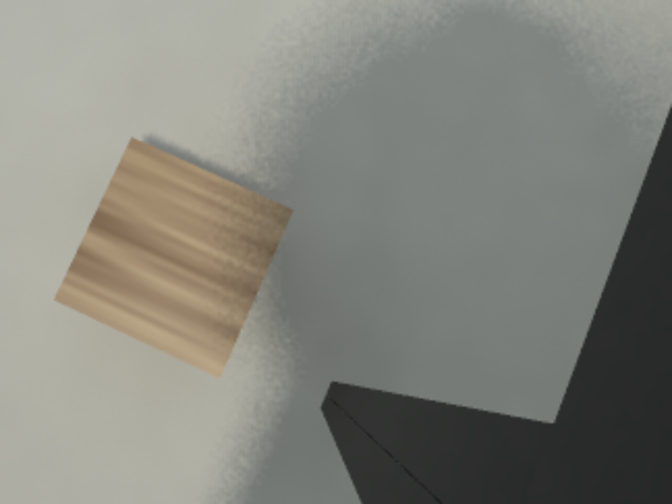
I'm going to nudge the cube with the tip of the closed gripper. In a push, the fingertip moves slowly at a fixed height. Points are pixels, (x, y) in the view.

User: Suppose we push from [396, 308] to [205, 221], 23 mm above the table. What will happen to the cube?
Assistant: It slides, and turns counterclockwise by about 25° (seen from above).
